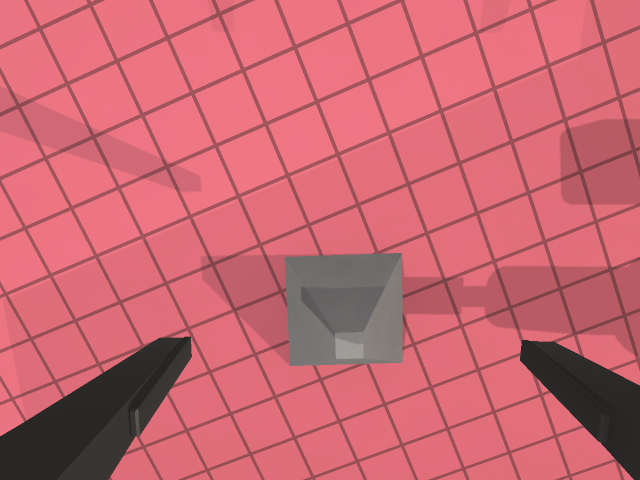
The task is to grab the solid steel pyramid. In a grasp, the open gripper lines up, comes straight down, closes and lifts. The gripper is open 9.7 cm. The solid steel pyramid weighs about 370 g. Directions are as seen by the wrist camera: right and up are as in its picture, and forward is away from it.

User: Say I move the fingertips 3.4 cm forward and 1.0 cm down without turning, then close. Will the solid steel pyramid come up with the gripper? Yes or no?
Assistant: No

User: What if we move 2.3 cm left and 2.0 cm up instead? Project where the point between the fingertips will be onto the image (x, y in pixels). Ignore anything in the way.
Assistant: [278, 278]

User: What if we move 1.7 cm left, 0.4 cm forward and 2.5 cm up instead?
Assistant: [297, 263]
